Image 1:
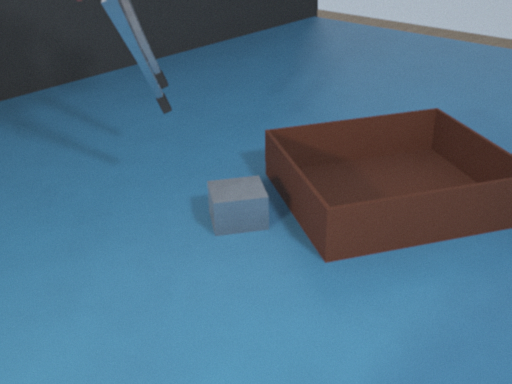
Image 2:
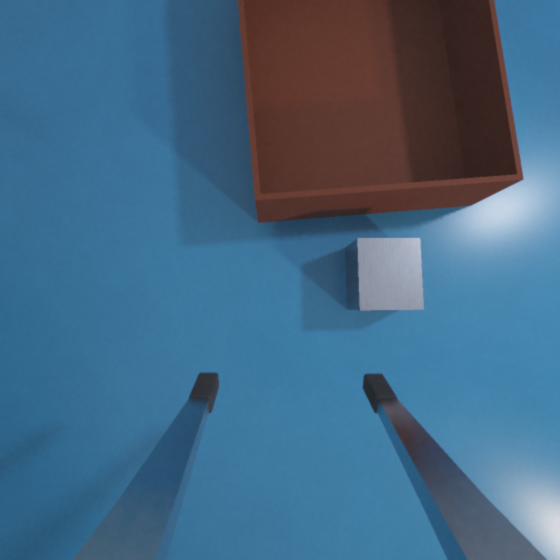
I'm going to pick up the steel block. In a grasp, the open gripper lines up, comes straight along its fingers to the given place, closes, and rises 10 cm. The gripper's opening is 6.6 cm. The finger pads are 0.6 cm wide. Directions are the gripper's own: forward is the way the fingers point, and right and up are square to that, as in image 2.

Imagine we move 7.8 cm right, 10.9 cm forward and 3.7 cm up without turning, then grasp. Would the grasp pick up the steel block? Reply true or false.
true
